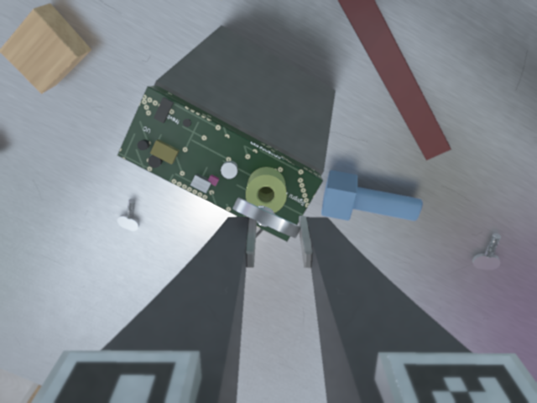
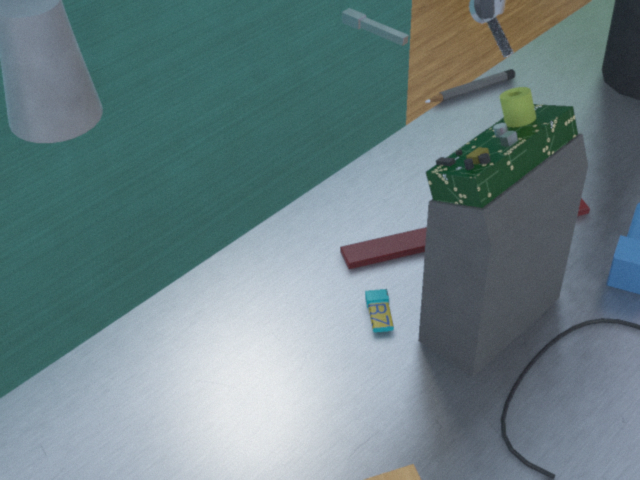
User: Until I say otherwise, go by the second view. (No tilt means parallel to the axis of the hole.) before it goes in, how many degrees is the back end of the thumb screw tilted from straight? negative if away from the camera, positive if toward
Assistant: -8.1°
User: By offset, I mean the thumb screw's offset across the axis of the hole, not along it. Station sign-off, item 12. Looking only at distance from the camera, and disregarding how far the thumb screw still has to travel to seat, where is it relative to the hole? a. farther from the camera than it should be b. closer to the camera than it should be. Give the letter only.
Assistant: b
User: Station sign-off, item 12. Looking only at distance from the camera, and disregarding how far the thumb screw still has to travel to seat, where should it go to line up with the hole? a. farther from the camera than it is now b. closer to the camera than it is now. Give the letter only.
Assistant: a
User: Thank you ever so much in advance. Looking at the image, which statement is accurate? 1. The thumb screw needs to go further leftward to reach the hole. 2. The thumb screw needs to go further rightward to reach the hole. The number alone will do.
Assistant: 1
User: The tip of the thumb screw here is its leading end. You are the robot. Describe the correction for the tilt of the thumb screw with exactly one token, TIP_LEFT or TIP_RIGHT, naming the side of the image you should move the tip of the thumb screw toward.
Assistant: TIP_LEFT
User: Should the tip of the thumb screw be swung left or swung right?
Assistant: It should be swung left.
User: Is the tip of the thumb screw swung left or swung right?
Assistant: It's swung right.
